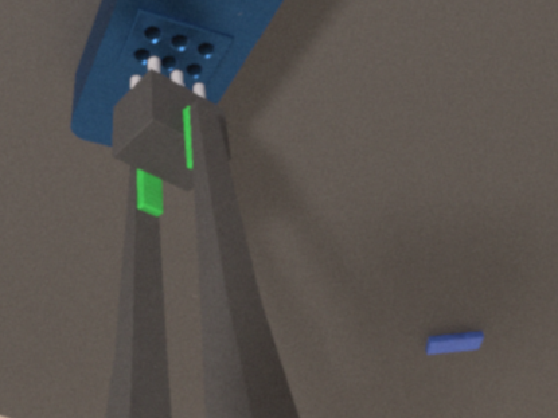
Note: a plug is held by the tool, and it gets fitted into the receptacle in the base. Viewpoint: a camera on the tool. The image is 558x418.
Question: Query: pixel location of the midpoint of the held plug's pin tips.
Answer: (168, 83)
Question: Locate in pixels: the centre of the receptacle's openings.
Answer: (174, 53)
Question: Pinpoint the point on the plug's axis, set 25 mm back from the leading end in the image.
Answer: (171, 150)
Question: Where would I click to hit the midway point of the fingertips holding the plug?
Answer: (171, 134)
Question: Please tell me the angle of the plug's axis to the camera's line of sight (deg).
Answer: 42°
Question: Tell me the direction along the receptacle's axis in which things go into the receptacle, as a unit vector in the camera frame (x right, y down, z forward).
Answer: [-0.01, -0.78, 0.63]
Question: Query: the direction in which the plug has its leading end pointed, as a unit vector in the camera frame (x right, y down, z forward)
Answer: [-0.01, -0.78, 0.62]
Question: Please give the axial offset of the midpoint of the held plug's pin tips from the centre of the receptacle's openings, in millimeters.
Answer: 6 mm
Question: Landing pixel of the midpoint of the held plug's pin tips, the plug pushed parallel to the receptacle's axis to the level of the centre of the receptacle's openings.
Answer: (167, 68)
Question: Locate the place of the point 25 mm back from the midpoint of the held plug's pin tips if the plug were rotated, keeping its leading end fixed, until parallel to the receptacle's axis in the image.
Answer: (171, 149)
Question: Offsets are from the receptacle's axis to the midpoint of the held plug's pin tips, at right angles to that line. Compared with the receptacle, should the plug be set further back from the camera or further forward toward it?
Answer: Further forward
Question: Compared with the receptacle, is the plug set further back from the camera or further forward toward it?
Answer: Further back
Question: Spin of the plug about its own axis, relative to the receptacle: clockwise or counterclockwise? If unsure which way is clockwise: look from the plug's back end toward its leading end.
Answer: Clockwise
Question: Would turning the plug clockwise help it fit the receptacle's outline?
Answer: No.
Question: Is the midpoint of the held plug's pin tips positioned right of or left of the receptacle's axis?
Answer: Left
